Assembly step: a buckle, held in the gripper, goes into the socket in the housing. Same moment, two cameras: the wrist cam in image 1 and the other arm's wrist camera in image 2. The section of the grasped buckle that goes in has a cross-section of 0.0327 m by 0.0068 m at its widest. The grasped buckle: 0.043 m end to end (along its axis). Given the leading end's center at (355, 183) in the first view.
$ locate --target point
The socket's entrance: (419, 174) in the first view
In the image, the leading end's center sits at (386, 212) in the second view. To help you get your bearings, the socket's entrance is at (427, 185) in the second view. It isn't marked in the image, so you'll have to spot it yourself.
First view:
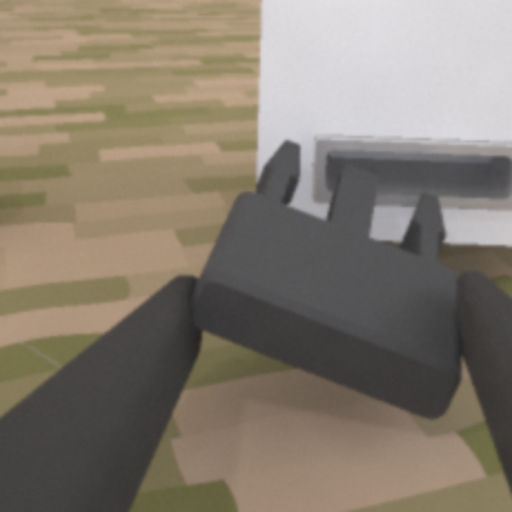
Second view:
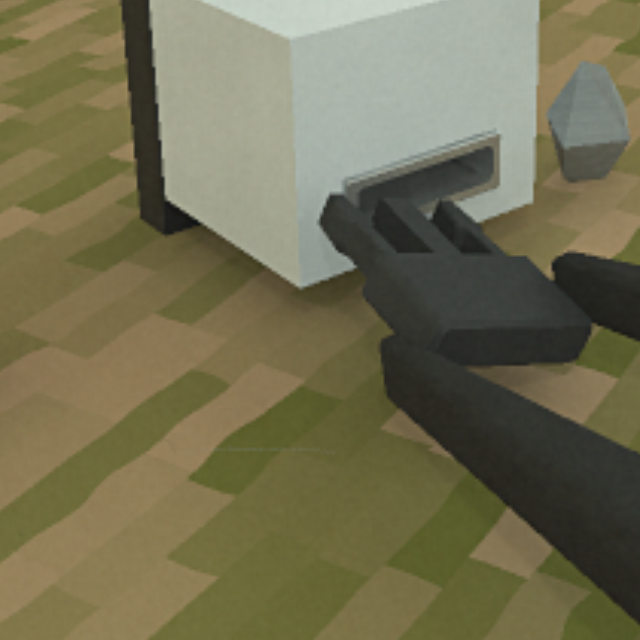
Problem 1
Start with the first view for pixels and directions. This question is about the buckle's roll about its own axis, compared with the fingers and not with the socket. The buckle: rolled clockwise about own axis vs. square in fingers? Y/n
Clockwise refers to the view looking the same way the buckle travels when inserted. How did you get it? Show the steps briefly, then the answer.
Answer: Across its leading end, its midline runs from (279, 154) to (433, 213)
Square in the fingers, that would run from (275, 180) to (438, 187)
So it's rolled about 21° clockwise
Final answer: Yes

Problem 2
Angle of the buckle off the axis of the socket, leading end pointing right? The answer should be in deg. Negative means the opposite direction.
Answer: +8

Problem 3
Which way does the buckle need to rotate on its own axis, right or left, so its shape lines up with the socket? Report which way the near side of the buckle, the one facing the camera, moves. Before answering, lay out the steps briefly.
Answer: Across its leading end, its midline runs from (279, 154) to (433, 213)
Matched to the socket, that would run from (275, 176) to (438, 191)
So it's rolled about 18° right
Final answer: Left

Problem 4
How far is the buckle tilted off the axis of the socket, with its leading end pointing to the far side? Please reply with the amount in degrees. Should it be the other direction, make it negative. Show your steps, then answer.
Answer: Leading end at (355, 183)
30 mm back along its center line: (334, 289)
If it were straight, that would be at (358, 255)
The difference has a component of 32.2 px to the far side
At about 6.74 px/mm, that's 32.2 / 6.74 = 4.8 mm
Its back end leans asin(4.8 / 30) = 9° that way, so its leading end points to the near side
Final answer: -9
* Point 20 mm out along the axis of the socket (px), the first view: (430, 216)
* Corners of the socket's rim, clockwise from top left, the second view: (357, 190), (493, 144), (492, 180), (357, 228)
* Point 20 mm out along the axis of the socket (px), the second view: (497, 221)
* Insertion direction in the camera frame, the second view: [-0.53, -0.36, 0.77]
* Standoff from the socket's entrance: 1.6 mm
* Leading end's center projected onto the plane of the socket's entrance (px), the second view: (381, 209)
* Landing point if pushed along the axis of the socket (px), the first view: (355, 180)
